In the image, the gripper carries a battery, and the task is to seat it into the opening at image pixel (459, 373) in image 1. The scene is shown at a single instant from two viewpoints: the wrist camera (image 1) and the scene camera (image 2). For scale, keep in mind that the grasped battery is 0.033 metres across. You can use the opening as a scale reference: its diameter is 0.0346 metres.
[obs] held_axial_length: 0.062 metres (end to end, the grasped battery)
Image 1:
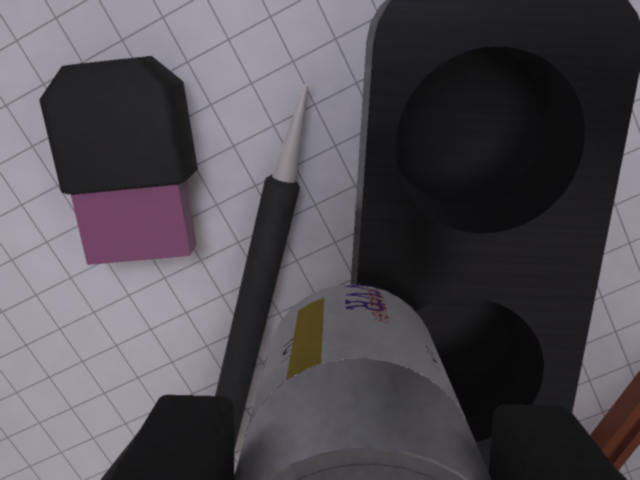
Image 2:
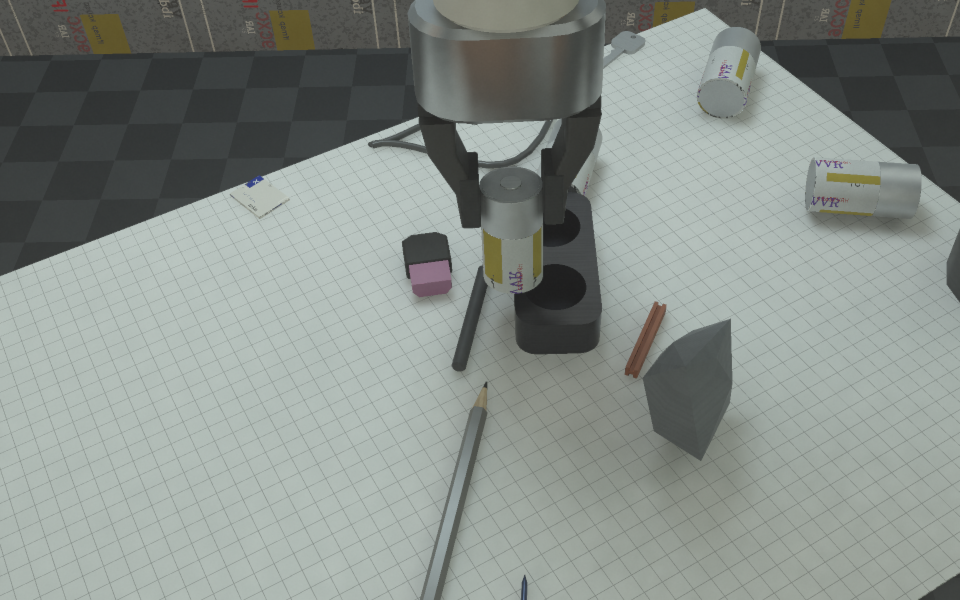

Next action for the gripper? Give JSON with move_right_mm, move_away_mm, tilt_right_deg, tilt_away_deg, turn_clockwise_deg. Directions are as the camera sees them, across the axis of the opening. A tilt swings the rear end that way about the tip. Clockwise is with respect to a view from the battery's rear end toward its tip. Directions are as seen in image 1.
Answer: {"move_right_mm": 21.0, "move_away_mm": 10.3, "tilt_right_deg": -2, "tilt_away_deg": 7, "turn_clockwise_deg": 0}
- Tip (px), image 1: (351, 364)
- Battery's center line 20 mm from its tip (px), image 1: (354, 411)
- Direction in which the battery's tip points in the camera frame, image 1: [0.02, -0.20, 0.98]
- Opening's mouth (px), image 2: (555, 286)
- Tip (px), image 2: (513, 274)
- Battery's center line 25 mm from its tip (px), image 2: (512, 239)
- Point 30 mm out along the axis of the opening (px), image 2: (556, 248)
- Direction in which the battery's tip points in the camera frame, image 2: [0.04, 0.75, 0.66]
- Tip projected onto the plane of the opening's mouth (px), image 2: (513, 282)
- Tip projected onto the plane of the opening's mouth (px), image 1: (350, 349)
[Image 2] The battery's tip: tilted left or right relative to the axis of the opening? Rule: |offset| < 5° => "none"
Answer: none
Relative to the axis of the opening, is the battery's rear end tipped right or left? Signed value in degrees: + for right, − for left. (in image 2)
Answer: -1
